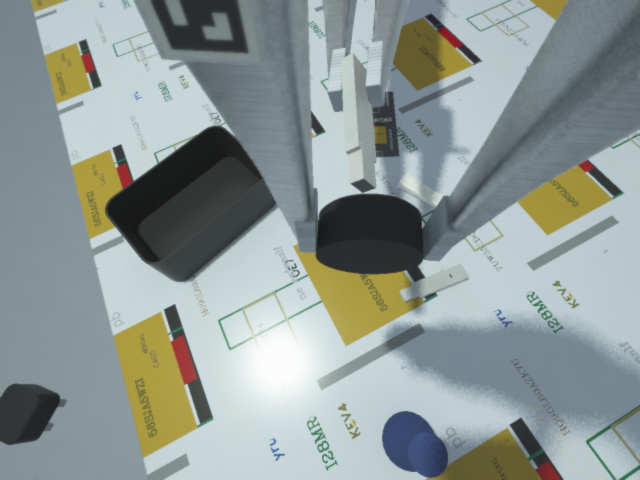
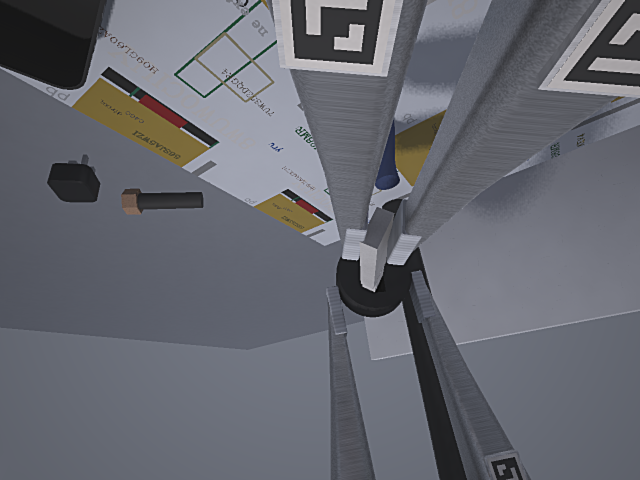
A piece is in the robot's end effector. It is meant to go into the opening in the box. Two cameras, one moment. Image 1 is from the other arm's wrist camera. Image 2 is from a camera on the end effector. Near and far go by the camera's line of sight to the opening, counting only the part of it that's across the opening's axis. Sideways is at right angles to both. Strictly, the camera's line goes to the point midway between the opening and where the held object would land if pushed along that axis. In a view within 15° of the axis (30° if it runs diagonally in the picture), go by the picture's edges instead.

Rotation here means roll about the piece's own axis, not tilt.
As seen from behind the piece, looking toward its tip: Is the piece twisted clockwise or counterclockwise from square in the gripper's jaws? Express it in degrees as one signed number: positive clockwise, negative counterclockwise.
20
